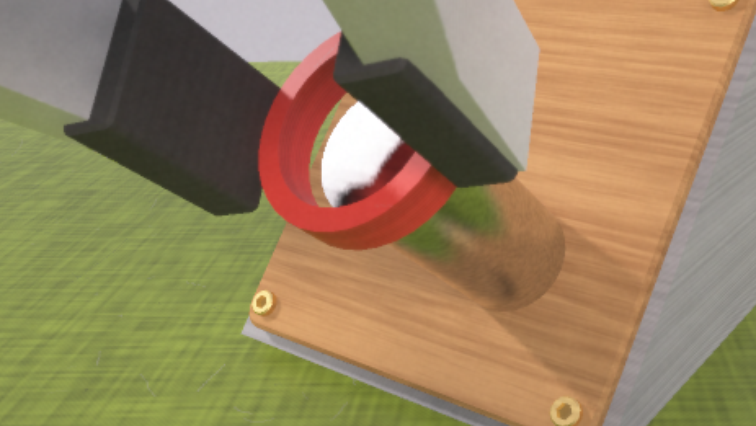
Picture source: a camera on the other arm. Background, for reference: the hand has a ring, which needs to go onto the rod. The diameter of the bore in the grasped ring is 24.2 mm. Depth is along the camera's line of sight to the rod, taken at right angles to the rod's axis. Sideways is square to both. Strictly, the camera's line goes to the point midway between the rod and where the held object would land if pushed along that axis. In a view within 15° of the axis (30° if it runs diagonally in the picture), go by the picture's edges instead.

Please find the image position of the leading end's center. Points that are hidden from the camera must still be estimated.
[380, 145]
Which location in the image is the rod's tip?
[382, 151]
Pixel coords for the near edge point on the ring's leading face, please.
[448, 200]
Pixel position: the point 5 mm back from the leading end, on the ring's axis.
[359, 127]
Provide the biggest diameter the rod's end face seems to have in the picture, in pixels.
151 px
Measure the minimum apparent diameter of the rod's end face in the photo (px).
109 px
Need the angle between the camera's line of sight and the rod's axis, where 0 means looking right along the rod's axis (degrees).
45°
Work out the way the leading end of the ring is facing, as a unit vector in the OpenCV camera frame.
[0.43, 0.30, 0.85]
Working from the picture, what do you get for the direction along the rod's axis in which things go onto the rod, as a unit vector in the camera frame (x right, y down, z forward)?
[0.43, 0.30, 0.85]
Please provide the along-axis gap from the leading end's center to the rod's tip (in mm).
6.8 mm
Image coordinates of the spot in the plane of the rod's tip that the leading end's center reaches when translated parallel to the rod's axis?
[407, 167]
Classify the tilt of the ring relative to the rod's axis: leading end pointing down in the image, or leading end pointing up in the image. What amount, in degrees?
0°
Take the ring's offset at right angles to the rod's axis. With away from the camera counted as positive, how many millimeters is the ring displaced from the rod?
-5.9 mm
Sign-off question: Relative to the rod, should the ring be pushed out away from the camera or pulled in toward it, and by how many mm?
Out away from the camera, 5.9 mm
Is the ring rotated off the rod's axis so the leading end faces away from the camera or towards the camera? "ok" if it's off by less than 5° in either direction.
ok
